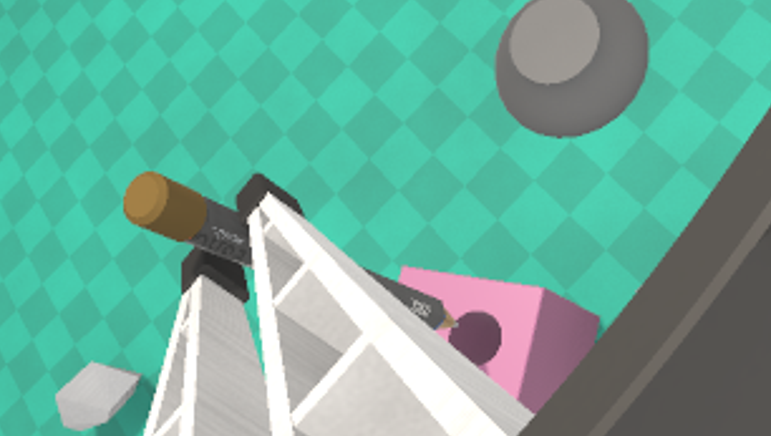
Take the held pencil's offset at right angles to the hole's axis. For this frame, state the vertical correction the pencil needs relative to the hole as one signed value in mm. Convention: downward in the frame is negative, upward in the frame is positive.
-1.7 mm

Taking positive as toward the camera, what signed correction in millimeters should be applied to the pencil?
+4.2 mm
